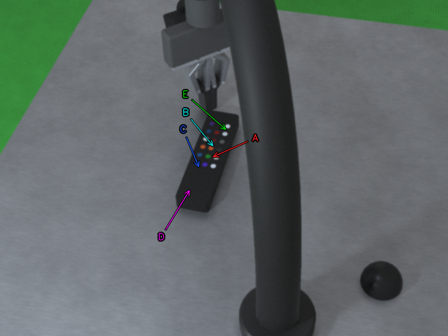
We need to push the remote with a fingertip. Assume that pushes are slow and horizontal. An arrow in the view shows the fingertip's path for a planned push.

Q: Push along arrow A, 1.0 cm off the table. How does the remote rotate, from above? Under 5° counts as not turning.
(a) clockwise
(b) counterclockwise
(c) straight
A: b
